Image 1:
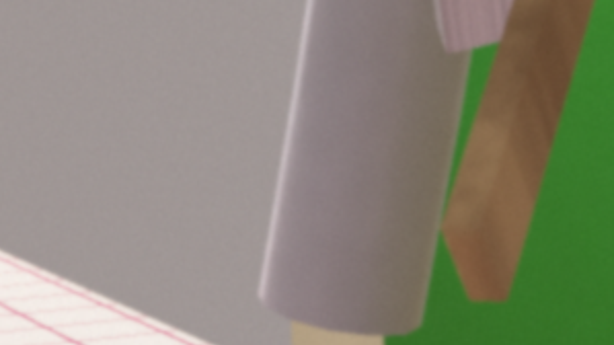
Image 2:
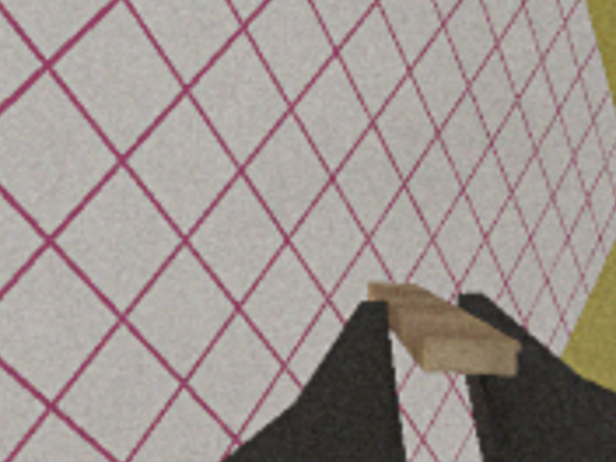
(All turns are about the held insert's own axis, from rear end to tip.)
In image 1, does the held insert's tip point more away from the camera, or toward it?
toward

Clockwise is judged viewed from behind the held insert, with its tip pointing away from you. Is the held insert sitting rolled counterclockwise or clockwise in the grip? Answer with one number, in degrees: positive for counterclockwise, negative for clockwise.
-8.2
